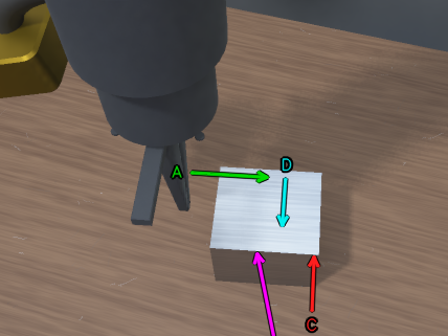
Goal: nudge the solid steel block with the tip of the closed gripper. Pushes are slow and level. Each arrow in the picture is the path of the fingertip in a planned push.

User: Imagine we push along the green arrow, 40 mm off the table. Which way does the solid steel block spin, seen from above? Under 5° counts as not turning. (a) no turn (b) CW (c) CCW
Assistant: b
